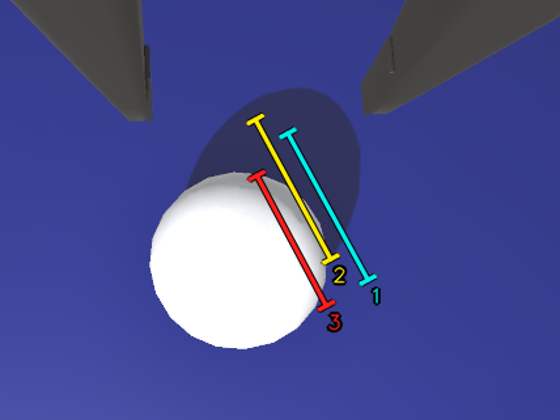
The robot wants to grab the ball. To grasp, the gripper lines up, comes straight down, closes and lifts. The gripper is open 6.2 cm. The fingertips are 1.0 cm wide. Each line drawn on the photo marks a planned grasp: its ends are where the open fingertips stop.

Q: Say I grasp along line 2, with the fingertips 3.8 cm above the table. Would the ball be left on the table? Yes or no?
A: Yes
